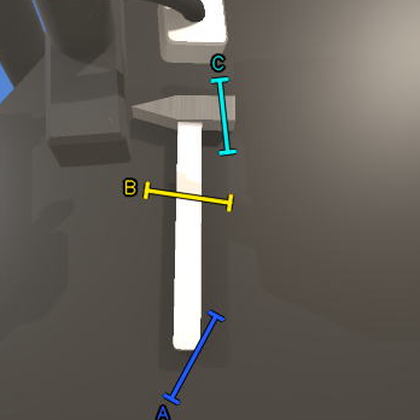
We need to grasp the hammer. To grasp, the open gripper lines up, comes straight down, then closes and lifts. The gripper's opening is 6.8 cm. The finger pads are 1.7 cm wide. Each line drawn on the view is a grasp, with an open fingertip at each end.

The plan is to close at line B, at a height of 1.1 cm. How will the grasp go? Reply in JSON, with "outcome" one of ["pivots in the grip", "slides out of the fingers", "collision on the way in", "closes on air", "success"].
{"outcome": "success"}
